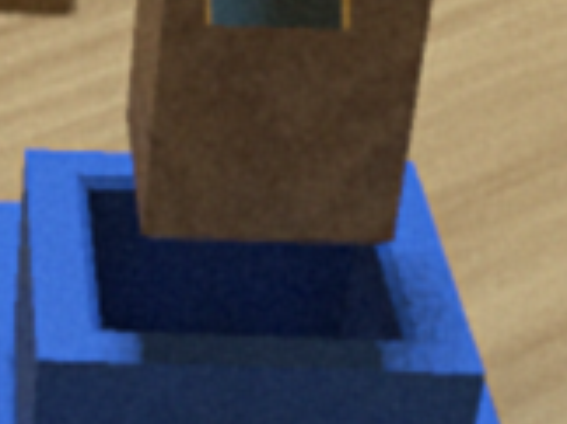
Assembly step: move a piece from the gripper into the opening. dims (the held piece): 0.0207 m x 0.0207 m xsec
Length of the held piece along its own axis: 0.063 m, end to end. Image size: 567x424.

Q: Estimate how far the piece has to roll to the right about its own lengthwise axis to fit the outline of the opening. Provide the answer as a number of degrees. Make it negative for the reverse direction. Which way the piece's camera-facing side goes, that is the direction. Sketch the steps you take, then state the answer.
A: Across its tip, its midline runs from (144, 183) to (362, 190)
Matched to the opening, that would run from (144, 183) to (362, 190)
So it's rolled about 0°
Answer: 0
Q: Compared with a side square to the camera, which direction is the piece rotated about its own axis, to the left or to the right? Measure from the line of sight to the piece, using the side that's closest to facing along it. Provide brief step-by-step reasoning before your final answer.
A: Across its tip, its midline runs from (144, 183) to (362, 190)
Square to the camera, that would run from (144, 175) to (363, 198)
So it's rolled about 9° to the right
Answer: right
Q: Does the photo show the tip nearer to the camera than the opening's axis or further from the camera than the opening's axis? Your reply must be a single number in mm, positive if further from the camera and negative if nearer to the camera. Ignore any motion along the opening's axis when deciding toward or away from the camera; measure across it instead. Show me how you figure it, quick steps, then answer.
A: Tip at (253, 187), opening at (238, 253)
Gap along the axis ≈ 7.9 mm
Pushed straight in, it lands at (243, 265)
Its miss has a component of 11.9 px nearer to the camera
Scale that way ≈ 5.66 px/mm
Offset = 11.9 / 5.66 = 2.1 mm
Answer: -2.1
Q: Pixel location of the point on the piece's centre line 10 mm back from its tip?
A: (266, 81)
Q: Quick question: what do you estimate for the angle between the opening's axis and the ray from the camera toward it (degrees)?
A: 60°
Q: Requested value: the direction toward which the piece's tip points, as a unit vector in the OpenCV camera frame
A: [-0.02, 0.83, 0.55]
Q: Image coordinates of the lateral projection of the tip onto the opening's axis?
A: (248, 174)
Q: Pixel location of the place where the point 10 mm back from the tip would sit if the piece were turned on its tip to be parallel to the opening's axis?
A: (266, 81)
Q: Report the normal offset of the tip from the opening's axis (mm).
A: 2.2 mm
